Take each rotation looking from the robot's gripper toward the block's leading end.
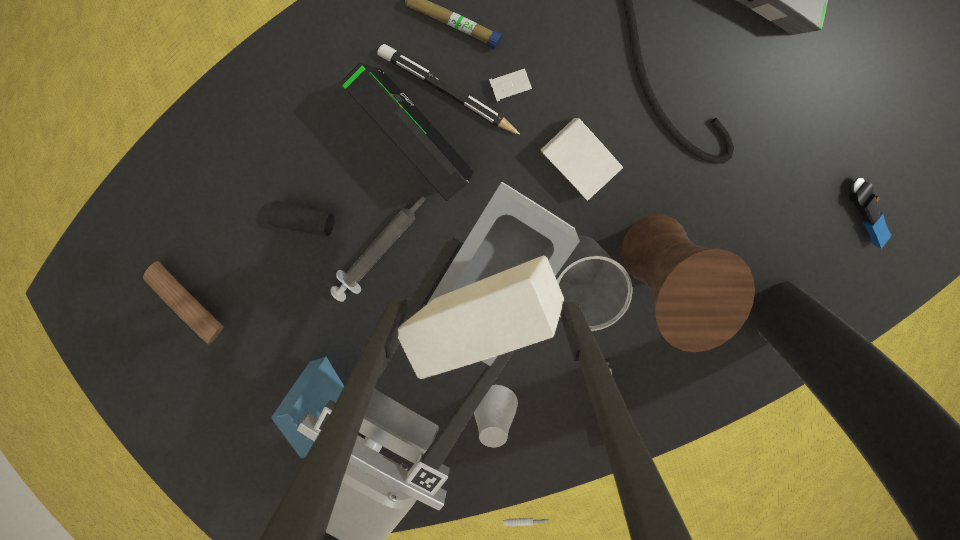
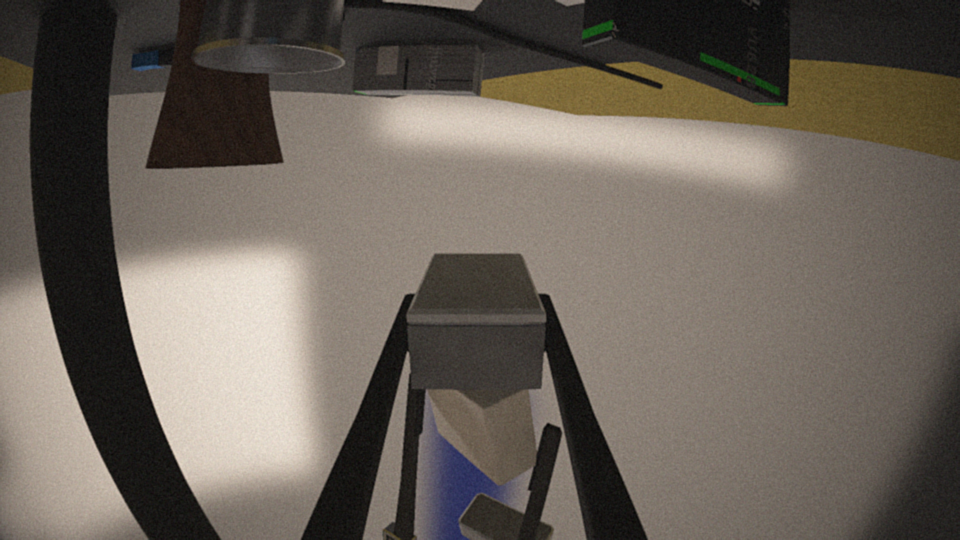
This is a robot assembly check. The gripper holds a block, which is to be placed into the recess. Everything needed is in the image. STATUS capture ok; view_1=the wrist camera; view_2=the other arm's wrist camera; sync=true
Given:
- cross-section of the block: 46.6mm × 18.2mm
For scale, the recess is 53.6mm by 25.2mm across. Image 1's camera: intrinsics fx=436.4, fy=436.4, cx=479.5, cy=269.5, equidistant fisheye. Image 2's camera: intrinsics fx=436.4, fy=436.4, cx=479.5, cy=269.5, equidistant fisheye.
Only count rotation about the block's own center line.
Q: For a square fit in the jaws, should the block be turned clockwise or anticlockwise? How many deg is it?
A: Clockwise, 25°
